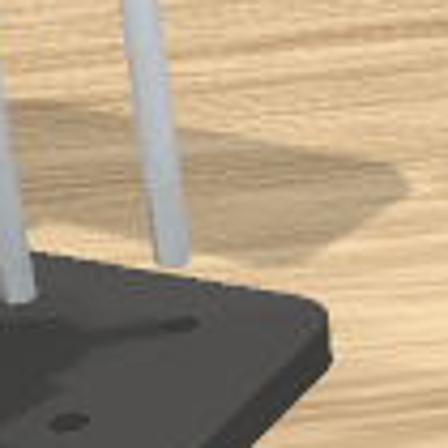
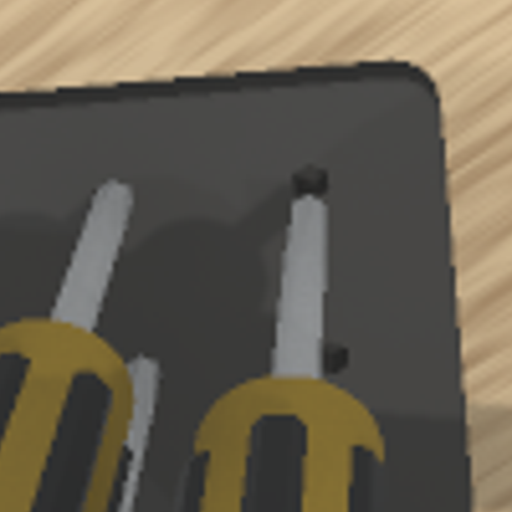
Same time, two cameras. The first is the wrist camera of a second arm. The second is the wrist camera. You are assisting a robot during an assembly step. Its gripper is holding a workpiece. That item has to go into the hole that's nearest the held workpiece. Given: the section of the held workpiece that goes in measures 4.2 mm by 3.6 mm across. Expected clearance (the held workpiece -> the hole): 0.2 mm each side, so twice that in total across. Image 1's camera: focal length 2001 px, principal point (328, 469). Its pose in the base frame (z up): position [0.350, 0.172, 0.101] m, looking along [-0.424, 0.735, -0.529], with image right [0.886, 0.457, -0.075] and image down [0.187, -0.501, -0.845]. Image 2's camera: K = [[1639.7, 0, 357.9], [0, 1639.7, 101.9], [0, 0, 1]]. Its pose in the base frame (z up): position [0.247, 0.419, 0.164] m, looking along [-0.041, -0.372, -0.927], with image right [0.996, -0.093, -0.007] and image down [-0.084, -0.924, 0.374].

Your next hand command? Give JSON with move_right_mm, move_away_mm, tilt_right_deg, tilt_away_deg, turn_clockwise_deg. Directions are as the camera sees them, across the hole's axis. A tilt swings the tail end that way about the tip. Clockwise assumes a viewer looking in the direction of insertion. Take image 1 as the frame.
{"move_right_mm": -0.1, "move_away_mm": -0.1, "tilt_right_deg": 0, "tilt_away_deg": 0, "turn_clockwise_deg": -10}
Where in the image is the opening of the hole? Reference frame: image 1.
(179, 325)
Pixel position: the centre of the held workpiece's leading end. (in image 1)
(172, 262)
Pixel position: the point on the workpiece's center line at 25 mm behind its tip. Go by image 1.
(145, 51)
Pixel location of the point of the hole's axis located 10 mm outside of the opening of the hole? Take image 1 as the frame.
(169, 246)
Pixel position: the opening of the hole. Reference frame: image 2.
(310, 182)
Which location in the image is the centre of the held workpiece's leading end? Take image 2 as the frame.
(308, 211)
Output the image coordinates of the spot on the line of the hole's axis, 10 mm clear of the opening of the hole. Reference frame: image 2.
(307, 221)
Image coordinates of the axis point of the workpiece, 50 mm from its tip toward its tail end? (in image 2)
(287, 481)
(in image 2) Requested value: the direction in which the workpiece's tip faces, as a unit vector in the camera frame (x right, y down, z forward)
[0.01, -0.37, 0.93]
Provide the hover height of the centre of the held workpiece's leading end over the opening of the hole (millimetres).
7.9 mm
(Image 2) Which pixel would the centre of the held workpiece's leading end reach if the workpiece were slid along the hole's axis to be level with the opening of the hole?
(311, 181)
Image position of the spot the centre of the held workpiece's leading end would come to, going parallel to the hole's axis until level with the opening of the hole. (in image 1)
(180, 324)
